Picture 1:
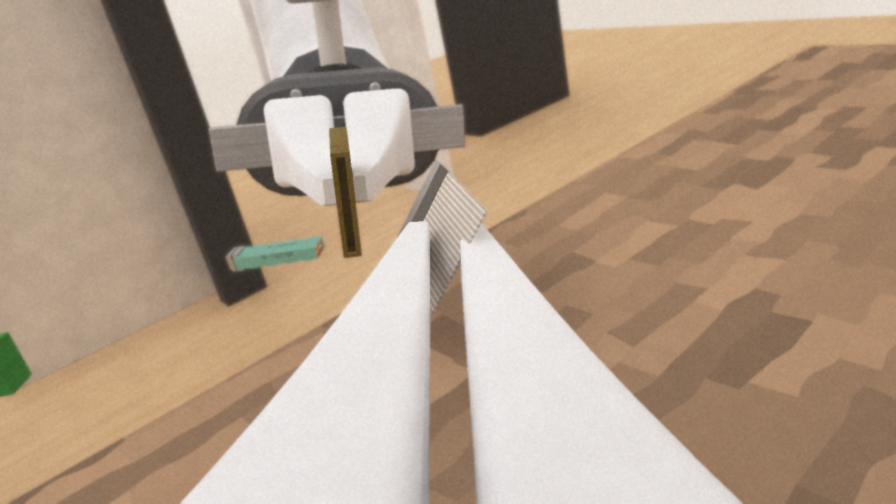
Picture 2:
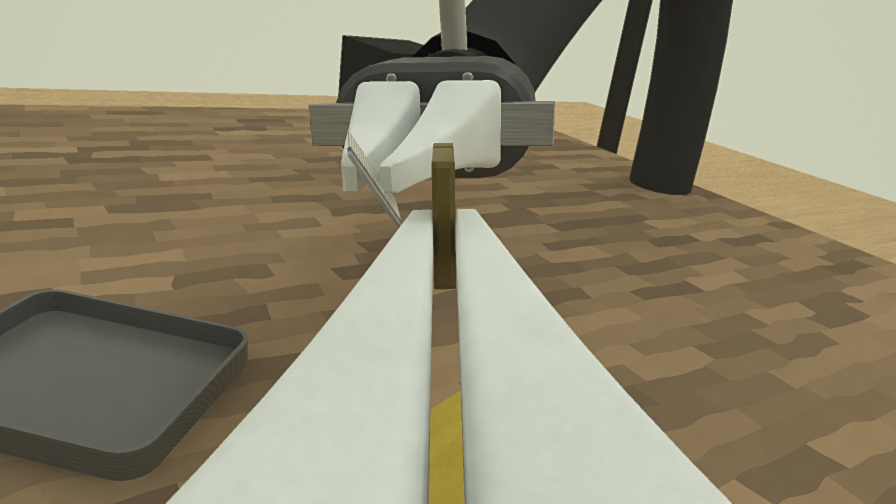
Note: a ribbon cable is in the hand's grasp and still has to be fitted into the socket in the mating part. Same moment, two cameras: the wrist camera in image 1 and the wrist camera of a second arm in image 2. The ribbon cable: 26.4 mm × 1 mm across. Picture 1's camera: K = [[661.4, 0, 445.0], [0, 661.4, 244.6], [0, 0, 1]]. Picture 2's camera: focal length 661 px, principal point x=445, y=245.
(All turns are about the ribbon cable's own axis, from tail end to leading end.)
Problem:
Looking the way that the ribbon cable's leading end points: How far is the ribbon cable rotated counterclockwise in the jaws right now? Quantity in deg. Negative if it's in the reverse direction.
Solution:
-30
